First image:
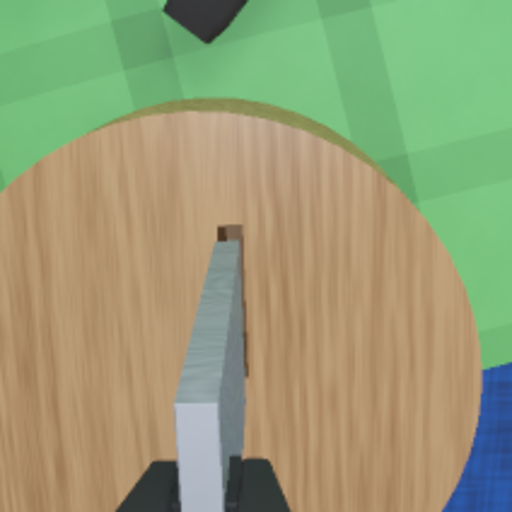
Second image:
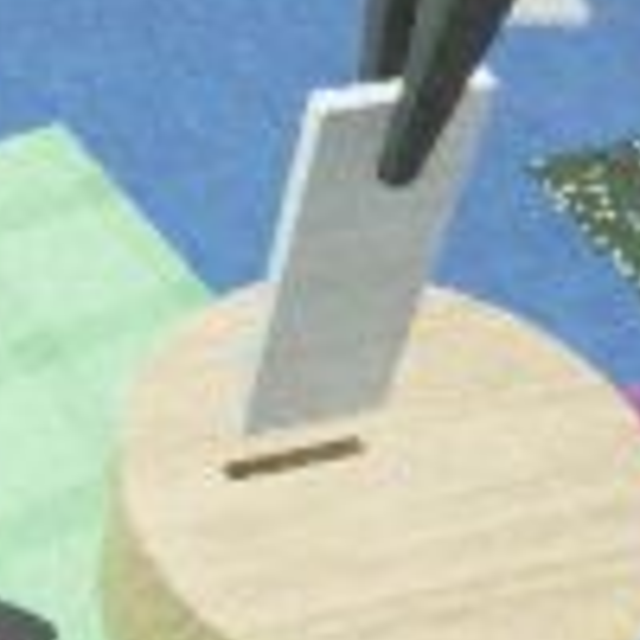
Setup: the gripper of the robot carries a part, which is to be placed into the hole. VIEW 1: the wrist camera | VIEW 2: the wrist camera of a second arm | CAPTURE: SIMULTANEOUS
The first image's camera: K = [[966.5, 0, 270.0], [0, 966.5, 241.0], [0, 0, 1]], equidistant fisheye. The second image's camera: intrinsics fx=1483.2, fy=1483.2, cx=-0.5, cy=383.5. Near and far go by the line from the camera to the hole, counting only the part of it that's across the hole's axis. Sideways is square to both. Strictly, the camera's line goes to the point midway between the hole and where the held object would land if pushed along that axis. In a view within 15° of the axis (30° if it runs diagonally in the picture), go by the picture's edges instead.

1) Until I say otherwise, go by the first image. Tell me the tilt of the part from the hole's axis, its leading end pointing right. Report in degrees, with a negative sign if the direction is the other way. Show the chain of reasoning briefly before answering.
Leading end at (230, 323)
50 mm back along its center line: (219, 414)
If it were straight, that would be at (217, 414)
The difference has a component of 1.5 px right
At about 6.41 px/mm, that's 1.5 / 6.41 = 0.2 mm
Its back end leans asin(0.2 / 50) = 0° that way
Answer: 0
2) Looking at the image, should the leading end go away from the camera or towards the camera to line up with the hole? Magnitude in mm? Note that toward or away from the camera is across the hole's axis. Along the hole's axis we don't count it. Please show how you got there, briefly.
The first image: leading end at (230, 323), hole at (233, 303)
The second image: leading end at (307, 416), hole at (294, 458)
Let g be the gap along the axis, d the offset away from the first image's camera, and s the offset to the right in the first image
s ≈ 0.0 mm
In the first image it looks 4.1 mm out along the axis: 0.27 g + 0.96 d = 4.1
In the second image it looks 10.0 mm out along the axis: 0.66 g + 0.33 d + 0.67 s = 10.0
Solving: g = 15.1 mm, d = 0.0 mm
Answer: 0.0 mm
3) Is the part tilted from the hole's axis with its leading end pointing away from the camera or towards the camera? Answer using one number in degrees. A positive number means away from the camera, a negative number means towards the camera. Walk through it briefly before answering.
If it were straight, the part would be seen about 17° from end-on
It's seen about 17° from end-on
Its back end leans 17 - 17 = 0°
Answer: 0
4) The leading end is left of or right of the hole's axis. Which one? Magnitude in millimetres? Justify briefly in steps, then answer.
Leading end at (230, 323), hole at (233, 303)
Gap along the axis ≈ 15.1 mm
Pushed straight in, it lands at (233, 303)
Its miss has a component of 0.1 px right
Scale that way ≈ 4.54 px/mm
Offset = 0.1 / 4.54 = 0.0 mm
Answer: 0.0 mm
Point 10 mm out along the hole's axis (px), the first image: (231, 316)
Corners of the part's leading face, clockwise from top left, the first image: (214, 241), (239, 240), (245, 401), (222, 402)
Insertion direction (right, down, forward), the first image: [0.00, -0.20, 0.98]
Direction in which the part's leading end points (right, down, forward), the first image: [0.00, -0.20, 0.98]
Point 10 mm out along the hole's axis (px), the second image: (303, 430)
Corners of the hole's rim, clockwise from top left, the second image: (219, 464), (358, 435), (369, 453), (228, 482)
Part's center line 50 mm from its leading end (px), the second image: (357, 250)
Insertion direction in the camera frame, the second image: [-0.04, 0.67, 0.74]
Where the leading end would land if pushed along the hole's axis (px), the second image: (295, 458)
